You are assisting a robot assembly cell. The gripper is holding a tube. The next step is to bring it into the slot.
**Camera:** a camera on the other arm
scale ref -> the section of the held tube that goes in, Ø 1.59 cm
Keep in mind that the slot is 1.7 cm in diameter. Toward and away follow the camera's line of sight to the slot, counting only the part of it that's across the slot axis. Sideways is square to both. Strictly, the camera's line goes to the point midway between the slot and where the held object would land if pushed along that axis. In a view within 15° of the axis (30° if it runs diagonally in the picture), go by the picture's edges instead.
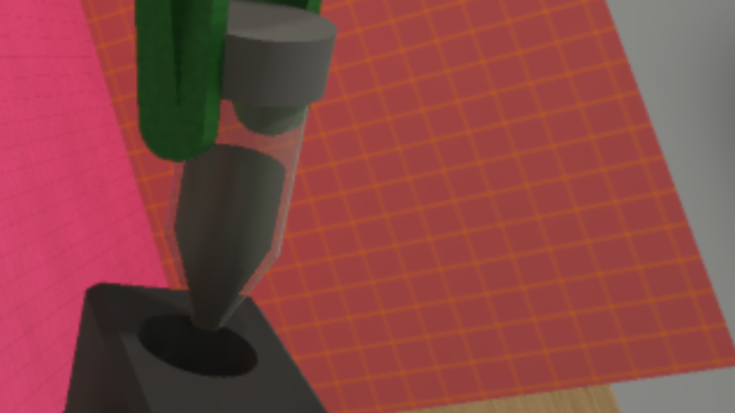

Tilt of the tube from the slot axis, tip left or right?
Right
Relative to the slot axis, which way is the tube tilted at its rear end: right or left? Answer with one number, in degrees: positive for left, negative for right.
2
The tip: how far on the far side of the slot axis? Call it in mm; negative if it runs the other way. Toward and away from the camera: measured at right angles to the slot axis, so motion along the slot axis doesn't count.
6.6
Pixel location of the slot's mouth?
(196, 344)
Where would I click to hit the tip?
(206, 324)
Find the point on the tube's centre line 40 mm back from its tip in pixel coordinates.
(250, 77)
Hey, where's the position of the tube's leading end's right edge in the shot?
(220, 327)
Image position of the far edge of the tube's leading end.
(207, 317)
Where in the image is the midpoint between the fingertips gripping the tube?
(224, 145)
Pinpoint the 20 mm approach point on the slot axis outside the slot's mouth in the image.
(222, 221)
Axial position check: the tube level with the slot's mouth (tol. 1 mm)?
Yes
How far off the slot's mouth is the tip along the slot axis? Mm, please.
0.3 mm
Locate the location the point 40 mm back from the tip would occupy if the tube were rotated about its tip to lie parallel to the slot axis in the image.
(259, 75)
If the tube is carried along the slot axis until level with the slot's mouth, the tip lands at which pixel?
(206, 325)
